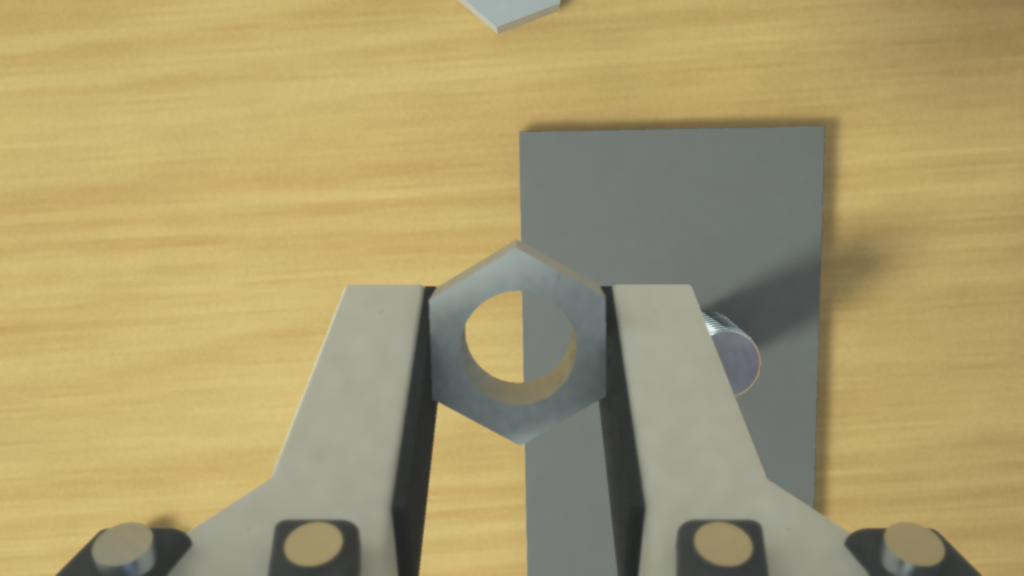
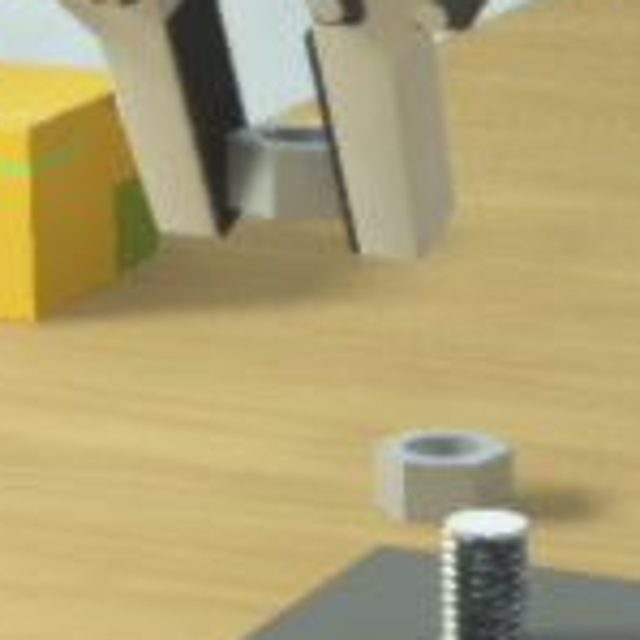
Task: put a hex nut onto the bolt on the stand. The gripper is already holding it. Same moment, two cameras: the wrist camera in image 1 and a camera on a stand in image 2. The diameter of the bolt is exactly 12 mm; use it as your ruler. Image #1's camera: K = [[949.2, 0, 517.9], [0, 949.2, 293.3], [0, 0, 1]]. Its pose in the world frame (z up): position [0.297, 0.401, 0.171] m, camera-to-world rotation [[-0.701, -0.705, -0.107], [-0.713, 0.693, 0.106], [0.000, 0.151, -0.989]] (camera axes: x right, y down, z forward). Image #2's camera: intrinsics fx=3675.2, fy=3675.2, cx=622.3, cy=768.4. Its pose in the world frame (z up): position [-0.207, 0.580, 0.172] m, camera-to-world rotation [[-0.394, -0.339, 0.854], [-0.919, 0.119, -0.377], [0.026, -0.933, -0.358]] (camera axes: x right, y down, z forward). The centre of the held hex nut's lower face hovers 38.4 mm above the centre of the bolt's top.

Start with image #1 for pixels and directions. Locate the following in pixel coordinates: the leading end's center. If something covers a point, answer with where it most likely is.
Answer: (518, 330)
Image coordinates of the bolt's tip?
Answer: (725, 364)
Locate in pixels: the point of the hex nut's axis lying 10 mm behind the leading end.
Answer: (518, 348)
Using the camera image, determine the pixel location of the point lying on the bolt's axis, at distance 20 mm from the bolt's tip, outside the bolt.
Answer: (756, 396)
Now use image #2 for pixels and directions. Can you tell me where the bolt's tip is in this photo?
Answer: (486, 522)
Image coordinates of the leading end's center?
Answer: (307, 206)
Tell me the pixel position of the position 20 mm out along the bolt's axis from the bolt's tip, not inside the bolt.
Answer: (488, 382)
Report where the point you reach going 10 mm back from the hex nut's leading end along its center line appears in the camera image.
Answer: (306, 136)
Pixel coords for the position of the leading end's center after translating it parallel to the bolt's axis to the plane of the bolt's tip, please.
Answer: (308, 468)
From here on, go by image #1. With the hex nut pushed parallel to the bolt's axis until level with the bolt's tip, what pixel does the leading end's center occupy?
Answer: (518, 285)
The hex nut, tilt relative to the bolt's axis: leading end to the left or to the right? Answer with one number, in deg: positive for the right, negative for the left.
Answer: 0
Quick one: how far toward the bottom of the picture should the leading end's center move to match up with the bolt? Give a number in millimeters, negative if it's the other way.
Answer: +13
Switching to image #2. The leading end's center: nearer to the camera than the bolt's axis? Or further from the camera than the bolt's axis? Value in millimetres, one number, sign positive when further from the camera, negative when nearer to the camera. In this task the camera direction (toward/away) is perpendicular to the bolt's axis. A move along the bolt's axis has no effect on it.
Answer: +26
